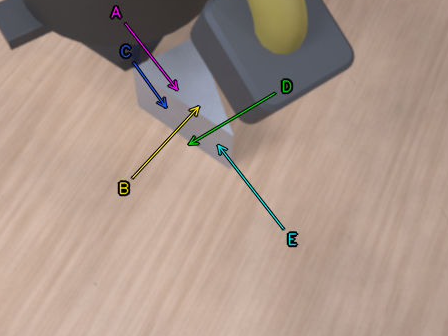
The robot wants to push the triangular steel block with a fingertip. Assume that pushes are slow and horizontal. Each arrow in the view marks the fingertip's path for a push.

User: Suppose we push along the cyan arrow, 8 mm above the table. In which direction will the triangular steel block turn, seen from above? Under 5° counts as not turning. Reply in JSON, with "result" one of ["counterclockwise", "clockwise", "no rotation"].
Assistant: {"result": "no rotation"}

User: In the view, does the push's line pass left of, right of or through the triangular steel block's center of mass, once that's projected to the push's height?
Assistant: Through it

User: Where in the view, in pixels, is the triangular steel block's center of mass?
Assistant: (187, 97)

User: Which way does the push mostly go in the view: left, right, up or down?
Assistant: up

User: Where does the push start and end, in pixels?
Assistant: From (283, 228) to (218, 145)
